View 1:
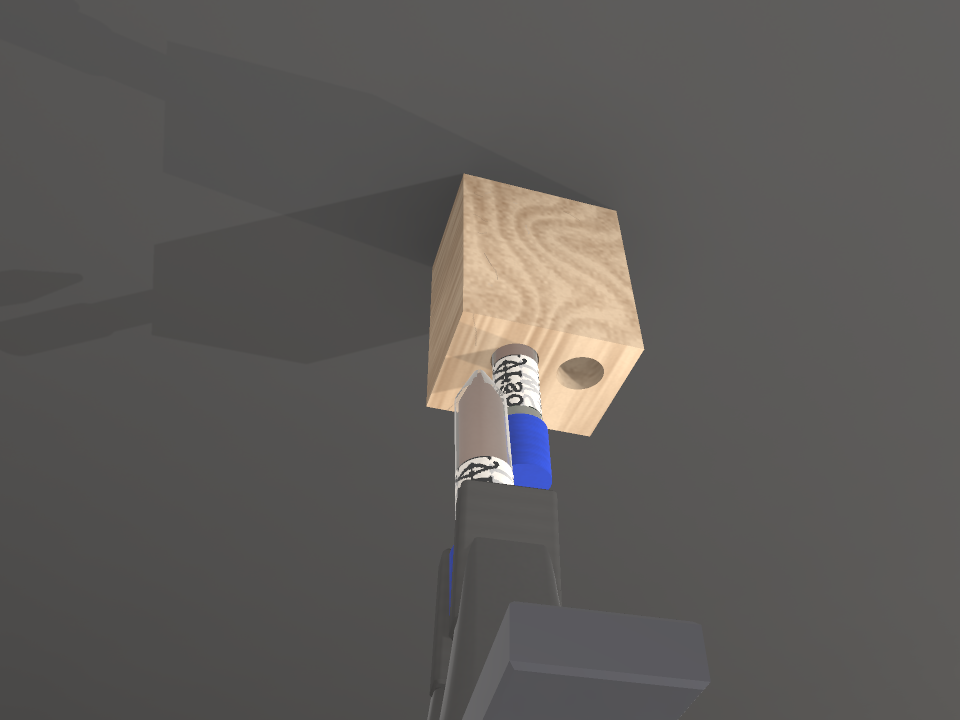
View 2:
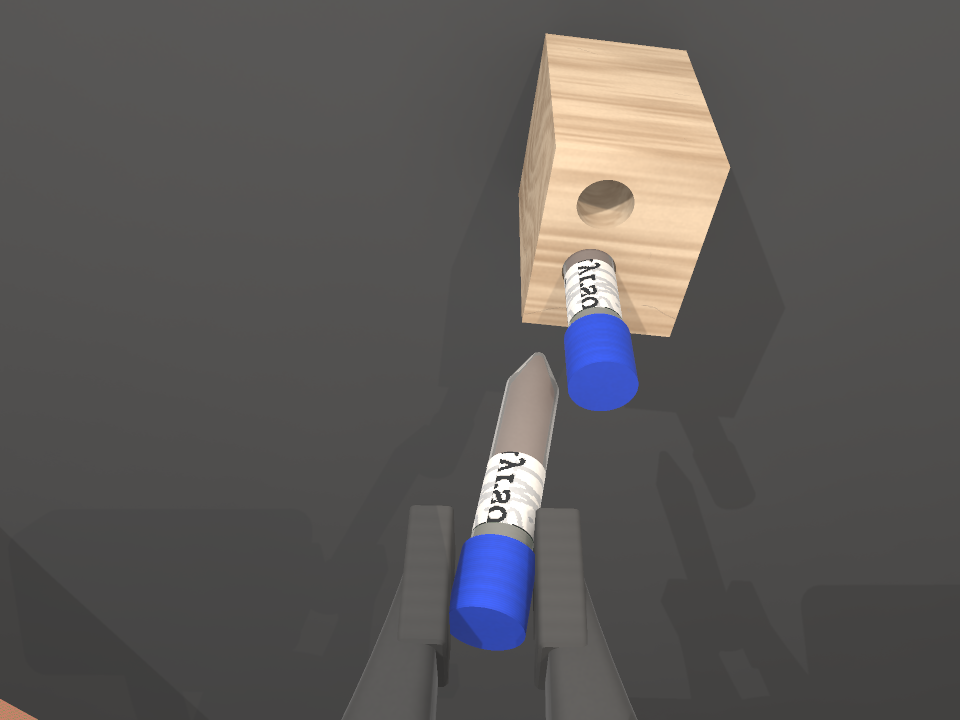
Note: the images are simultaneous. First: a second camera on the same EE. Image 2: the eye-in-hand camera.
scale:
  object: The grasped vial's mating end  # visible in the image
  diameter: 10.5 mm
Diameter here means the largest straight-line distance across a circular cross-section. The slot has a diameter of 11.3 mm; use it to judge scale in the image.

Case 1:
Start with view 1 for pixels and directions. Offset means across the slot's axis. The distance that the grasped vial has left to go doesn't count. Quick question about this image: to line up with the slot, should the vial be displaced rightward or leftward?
It should be displaced rightward.
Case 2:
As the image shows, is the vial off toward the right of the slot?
No
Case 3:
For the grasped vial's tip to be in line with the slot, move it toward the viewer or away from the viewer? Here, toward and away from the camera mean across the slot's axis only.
away
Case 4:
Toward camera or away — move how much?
18.8 mm away from the camera.
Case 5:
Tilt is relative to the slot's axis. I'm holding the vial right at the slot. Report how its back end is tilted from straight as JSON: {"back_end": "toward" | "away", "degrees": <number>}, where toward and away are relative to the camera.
{"back_end": "toward", "degrees": 9}
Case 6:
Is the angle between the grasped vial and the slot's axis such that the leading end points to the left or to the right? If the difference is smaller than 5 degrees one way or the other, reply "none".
none
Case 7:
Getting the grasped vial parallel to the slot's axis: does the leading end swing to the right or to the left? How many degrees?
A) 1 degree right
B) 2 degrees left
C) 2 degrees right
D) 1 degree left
C
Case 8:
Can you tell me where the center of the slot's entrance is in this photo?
(580, 373)
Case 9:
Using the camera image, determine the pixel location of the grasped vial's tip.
(479, 374)
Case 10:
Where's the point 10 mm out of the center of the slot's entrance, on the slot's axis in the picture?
(584, 405)
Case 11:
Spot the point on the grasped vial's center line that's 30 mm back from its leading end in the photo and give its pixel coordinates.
(484, 476)
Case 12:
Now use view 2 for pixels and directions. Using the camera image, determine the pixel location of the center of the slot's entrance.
(605, 205)
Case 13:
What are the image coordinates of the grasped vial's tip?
(538, 356)
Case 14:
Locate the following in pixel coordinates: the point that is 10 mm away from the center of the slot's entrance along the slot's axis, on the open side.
(610, 234)
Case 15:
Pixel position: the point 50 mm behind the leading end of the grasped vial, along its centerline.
(497, 565)
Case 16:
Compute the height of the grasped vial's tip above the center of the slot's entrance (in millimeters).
15.4 mm
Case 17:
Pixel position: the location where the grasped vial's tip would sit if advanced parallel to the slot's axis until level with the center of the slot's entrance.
(536, 308)
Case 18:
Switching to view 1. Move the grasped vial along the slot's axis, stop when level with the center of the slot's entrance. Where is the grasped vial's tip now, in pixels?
(478, 323)
